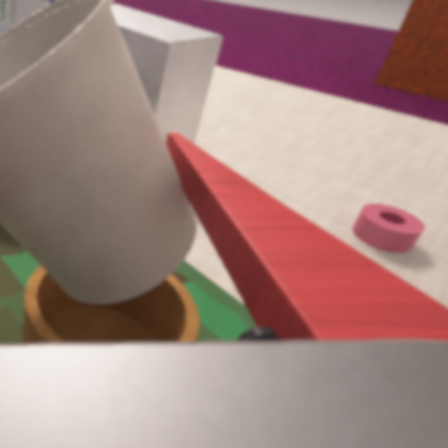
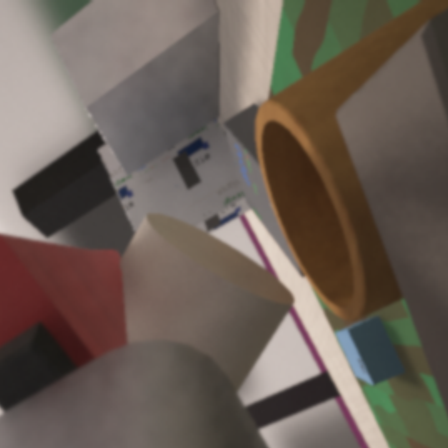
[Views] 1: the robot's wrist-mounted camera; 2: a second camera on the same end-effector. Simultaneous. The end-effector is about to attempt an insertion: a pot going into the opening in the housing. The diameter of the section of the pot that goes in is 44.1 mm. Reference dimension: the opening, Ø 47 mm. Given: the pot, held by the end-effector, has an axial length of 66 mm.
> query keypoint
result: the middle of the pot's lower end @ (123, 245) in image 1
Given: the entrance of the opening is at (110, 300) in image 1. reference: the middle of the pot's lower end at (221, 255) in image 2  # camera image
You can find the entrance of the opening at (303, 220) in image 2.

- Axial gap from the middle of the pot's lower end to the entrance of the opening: 20 mm
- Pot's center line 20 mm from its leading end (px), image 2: (182, 319)
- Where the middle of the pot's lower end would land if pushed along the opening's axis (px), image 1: (113, 295)
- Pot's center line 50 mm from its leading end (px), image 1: (35, 111)
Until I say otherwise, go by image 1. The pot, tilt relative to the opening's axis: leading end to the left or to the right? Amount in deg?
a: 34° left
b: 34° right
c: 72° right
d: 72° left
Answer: b
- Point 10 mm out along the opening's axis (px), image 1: (114, 277)
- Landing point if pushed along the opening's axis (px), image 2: (298, 213)
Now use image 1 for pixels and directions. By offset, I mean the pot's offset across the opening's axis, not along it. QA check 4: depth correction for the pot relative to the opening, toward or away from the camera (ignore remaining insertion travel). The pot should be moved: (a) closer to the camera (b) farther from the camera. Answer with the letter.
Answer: a
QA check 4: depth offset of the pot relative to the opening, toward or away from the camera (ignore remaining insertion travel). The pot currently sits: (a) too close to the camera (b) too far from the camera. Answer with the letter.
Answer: b
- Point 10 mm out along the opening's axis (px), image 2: (264, 242)
